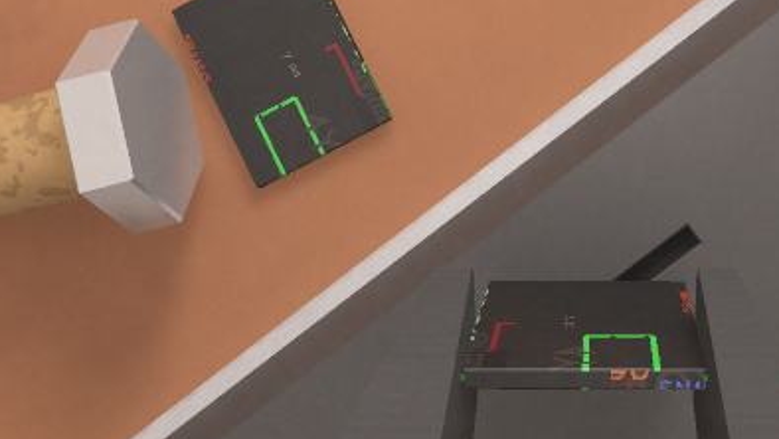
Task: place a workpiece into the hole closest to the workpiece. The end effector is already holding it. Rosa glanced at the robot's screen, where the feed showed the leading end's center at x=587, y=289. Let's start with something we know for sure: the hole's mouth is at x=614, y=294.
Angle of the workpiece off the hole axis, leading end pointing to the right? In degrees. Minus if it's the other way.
1
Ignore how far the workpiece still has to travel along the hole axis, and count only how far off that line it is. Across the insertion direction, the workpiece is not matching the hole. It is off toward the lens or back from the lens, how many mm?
Toward the lens, 1 mm.
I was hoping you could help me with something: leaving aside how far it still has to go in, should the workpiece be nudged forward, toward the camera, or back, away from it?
back
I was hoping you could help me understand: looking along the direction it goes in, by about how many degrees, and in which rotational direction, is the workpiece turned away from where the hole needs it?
38° clockwise
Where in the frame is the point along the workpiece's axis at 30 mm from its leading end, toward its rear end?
x=584, y=372
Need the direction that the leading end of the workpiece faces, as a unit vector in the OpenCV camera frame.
[0.01, -0.02, 1.00]
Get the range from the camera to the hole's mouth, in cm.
15.8 cm
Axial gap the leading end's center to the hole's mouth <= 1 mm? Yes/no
Yes
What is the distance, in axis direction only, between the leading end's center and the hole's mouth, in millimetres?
0 mm
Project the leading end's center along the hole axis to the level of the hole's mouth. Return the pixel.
x=587, y=288
